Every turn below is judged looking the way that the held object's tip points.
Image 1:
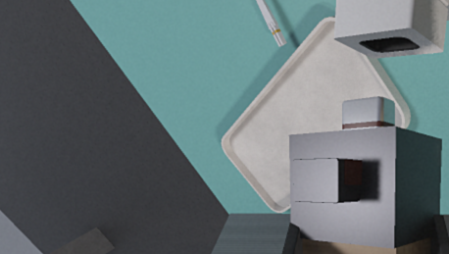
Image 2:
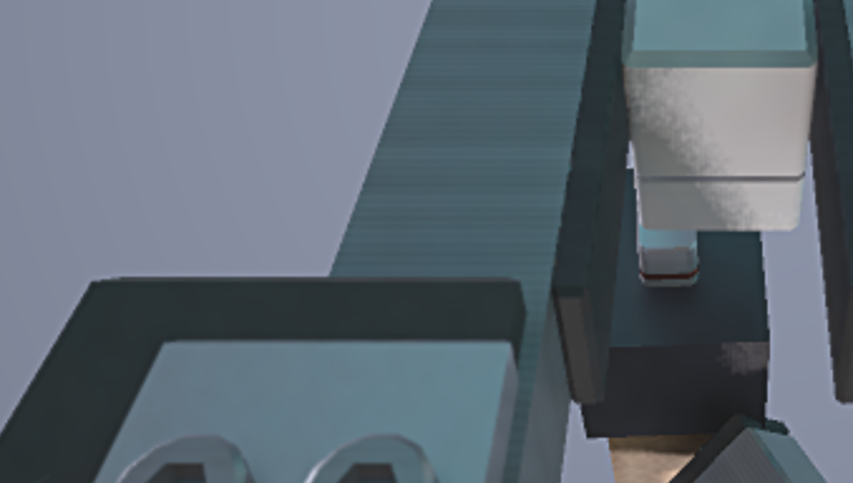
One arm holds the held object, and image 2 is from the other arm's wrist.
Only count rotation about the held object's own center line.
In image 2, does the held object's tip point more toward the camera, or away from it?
toward

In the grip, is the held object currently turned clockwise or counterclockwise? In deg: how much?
counterclockwise, 32°
